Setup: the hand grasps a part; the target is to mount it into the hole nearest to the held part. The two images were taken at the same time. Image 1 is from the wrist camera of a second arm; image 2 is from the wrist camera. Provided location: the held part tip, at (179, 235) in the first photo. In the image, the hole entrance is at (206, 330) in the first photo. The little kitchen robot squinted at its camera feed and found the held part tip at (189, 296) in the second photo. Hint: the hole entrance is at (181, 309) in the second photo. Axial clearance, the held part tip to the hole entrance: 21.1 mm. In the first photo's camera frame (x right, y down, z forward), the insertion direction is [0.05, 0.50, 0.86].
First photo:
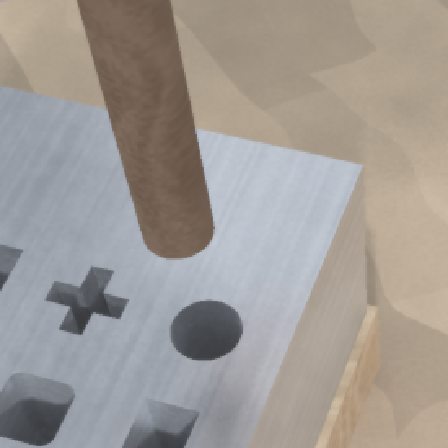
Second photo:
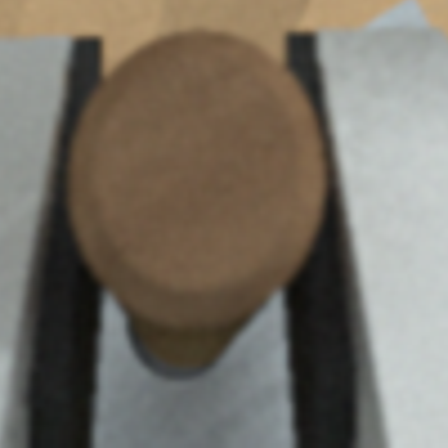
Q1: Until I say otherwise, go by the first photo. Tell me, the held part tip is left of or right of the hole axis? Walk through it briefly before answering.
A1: Tip at (179, 235), hole at (206, 330)
Gap along the axis ≈ 21.1 mm
Pushed straight in, it lands at (201, 332)
Its miss has a component of 5.1 px left
Scale that way ≈ 7.19 px/mm
Offset = 5.1 / 7.19 = 0.7 mm
Answer: Left
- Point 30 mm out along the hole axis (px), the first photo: (174, 183)
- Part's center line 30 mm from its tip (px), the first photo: (135, 49)
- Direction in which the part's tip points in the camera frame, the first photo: [0.05, 0.50, 0.87]
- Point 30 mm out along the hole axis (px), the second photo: (178, 286)
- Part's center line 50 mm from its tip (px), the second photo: (193, 230)
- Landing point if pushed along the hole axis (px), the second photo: (189, 310)
